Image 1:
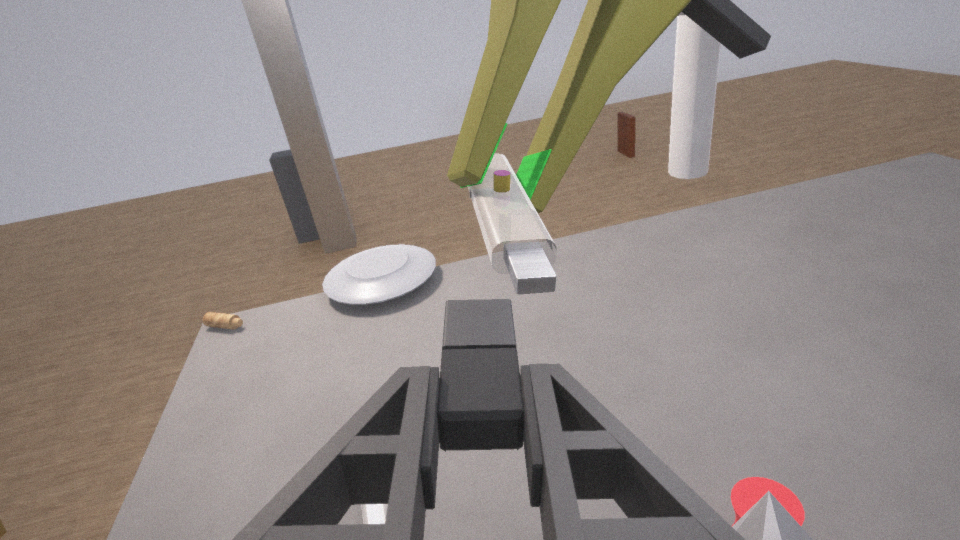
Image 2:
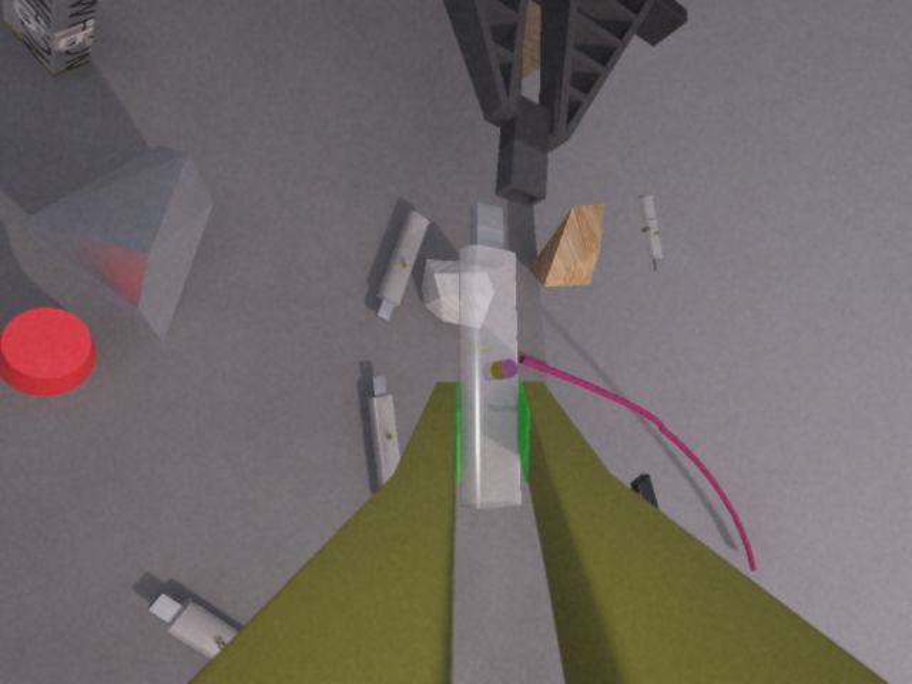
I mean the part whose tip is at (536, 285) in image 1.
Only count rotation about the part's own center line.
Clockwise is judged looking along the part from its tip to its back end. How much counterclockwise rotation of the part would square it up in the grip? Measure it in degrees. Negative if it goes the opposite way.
-31
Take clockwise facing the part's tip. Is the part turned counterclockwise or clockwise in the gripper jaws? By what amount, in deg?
Counterclockwise, 31°
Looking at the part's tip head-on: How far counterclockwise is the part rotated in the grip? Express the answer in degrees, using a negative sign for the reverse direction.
31
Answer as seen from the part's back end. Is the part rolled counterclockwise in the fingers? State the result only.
No
